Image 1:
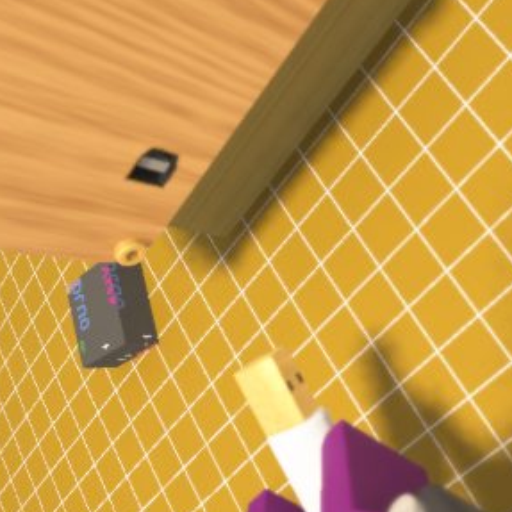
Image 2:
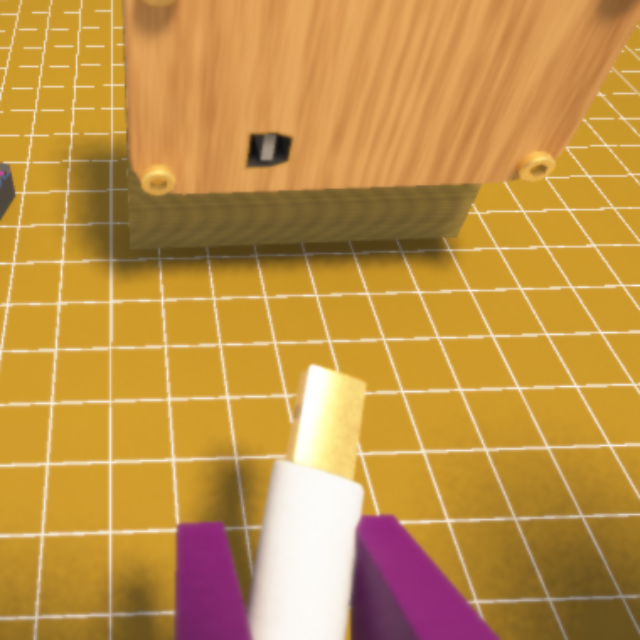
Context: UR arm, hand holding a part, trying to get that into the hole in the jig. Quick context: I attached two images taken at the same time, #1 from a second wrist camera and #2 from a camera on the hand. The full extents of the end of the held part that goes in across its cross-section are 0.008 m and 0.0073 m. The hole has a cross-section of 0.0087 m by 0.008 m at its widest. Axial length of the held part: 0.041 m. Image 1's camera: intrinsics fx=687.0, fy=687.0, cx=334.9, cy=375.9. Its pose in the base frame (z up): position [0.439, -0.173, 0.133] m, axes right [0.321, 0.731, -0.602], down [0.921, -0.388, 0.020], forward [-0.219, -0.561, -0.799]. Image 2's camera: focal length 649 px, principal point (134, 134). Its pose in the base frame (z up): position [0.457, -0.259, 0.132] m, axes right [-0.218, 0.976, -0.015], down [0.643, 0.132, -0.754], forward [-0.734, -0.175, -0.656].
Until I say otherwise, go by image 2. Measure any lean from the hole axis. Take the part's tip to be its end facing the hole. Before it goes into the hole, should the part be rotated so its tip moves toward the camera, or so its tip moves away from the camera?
It should be rotated so its tip moves away from the camera.
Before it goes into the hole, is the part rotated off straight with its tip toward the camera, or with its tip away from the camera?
It's rotated with its tip toward the camera.
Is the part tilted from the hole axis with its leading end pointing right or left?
Right
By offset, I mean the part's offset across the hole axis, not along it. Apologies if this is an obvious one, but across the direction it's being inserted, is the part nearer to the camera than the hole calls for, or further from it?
nearer
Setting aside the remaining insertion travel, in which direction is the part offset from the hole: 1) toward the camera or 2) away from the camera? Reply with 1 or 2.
1
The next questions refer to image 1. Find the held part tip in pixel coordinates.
(261, 358)
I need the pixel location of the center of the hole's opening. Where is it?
(155, 167)
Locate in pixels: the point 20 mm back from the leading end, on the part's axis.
(317, 462)
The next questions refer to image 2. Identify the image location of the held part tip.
(333, 375)
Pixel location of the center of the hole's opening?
(269, 150)
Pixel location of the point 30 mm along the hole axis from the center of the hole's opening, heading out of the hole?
(306, 282)
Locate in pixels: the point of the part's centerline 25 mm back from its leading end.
(299, 590)
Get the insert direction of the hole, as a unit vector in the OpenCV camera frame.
[-0.04, -0.66, 0.75]
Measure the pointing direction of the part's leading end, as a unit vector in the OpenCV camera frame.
[0.29, -0.86, 0.41]
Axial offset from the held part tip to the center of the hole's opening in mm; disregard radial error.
45.9 mm
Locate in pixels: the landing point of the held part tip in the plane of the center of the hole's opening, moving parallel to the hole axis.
(268, 146)
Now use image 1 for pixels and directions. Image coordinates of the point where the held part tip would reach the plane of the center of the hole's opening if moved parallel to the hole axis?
(150, 167)
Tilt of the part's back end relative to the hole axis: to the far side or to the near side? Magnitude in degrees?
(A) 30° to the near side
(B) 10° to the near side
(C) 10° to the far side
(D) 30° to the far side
D
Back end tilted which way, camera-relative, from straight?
Away from the camera.
